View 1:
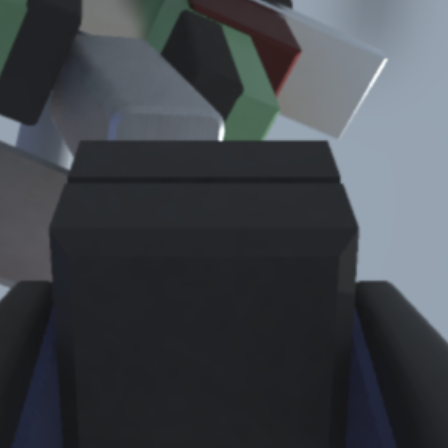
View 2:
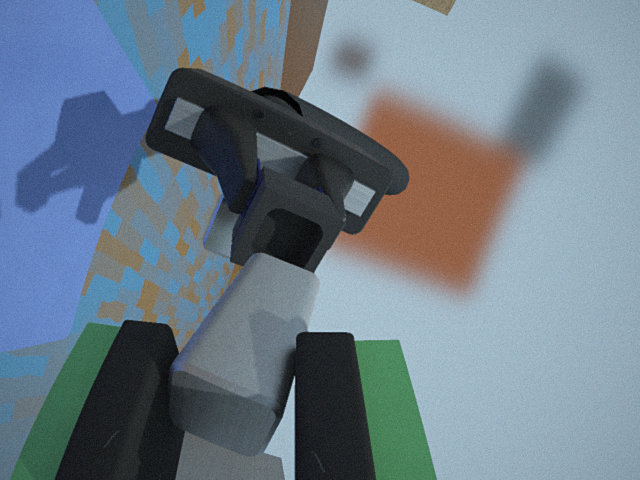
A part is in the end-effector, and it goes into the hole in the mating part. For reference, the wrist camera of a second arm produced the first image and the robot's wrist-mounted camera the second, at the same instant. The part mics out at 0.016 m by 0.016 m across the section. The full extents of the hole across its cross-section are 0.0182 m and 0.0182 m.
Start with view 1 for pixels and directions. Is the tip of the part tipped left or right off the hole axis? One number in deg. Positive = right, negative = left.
19
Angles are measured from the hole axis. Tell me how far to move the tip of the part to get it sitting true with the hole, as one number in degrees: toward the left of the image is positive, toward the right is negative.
19°
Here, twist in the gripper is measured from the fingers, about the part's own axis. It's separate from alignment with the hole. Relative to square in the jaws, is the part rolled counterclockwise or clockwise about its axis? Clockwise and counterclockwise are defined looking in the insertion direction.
Clockwise
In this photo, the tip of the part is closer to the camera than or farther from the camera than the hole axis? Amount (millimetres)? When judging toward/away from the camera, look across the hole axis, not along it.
Farther, 0.5 mm
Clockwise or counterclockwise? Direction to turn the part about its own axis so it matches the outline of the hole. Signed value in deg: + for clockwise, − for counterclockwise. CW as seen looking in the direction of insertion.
9
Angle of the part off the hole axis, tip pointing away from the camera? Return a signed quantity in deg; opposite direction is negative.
2
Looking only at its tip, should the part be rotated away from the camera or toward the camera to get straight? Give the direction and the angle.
Toward the camera, 2°
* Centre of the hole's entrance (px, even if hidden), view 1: (204, 251)
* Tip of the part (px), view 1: (164, 165)
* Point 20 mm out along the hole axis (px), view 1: (204, 184)
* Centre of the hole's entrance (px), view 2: (286, 242)
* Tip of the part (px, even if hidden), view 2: (277, 291)
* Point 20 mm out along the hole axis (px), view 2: (294, 280)
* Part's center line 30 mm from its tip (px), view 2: (230, 389)
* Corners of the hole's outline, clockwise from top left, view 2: (271, 203), (328, 228), (299, 276), (245, 256)
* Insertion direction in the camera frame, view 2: [-0.18, -0.46, 0.87]
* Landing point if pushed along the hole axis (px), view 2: (270, 235)
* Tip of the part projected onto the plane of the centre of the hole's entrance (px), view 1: (154, 253)
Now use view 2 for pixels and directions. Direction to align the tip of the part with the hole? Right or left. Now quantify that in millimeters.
Right, 4.2 mm
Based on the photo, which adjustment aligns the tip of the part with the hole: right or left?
Right
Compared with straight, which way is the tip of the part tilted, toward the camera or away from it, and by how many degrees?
Away from the camera, 8°
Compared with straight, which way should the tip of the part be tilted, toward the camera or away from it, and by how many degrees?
Toward the camera, 8°
